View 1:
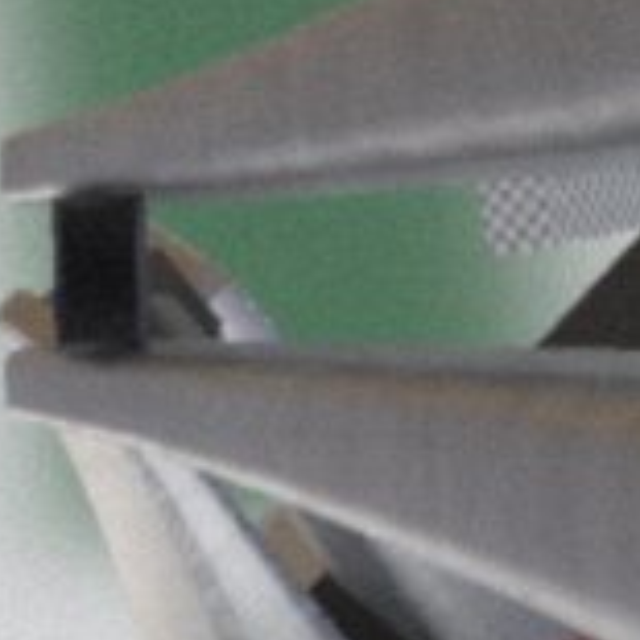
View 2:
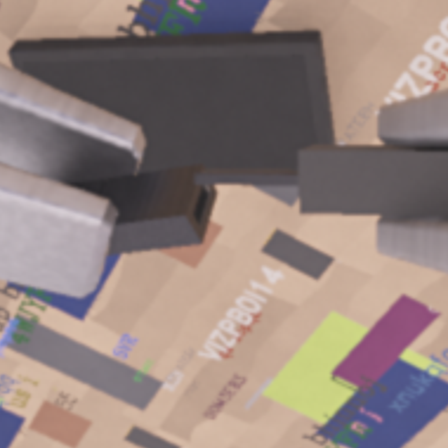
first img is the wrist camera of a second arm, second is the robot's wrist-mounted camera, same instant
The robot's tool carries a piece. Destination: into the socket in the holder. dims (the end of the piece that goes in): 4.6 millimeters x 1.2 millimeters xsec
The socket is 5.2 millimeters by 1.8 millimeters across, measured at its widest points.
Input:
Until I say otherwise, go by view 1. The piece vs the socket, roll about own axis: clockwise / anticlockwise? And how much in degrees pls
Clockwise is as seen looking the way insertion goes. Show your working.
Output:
Across its leading end, its midline runs from (179, 290) to (217, 336)
Matched to the socket, that would run from (197, 283) to (199, 343)
So it's rolled about 39° clockwise
=> 39 degrees clockwise

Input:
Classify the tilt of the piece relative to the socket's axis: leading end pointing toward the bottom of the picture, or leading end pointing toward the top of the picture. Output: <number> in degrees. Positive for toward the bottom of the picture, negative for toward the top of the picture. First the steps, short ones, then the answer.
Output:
Leading end at (198, 313)
10 mm back along its center line: (164, 313)
If it were straight, that would be at (190, 310)
The difference has a component of 3.2 px toward the bottom of the picture
At about 13.77 px/mm, that's 3.2 / 13.77 = 0.2 mm
Its back end leans asin(0.2 / 10) = 1° that way, so its leading end points toward the top of the picture
=> -1

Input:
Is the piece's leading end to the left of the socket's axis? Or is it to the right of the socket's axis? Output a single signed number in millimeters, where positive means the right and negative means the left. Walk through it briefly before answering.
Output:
Leading end at (198, 313), socket at (98, 274)
Gap along the axis ≈ 3.4 mm
Pushed straight in, it lands at (201, 314)
Its miss has a component of 102.9 px to the right
Scale that way ≈ 15.56 px/mm
Offset = 102.9 / 15.56 = 6.6 mm
=> 6.6

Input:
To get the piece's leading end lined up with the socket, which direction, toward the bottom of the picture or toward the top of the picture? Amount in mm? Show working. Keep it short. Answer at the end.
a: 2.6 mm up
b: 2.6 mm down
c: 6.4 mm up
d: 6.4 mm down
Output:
Leading end at (198, 313), socket at (98, 274)
Gap along the axis ≈ 3.4 mm
Pushed straight in, it lands at (201, 314)
Its miss has a component of 39.9 px toward the bottom of the picture
Scale that way ≈ 15.32 px/mm
Offset = 39.9 / 15.32 = 2.6 mm
=> a

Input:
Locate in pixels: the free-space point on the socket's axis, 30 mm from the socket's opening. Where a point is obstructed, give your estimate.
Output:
(97, 274)

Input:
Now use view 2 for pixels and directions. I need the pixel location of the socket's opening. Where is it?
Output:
(202, 203)

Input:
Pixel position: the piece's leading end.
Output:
(200, 176)

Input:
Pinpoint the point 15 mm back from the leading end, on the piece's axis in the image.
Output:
(337, 178)

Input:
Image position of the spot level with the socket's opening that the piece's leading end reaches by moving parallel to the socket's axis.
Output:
(172, 180)

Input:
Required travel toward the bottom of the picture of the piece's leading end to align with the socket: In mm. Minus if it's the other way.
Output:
3.0

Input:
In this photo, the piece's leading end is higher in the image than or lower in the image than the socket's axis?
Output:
higher
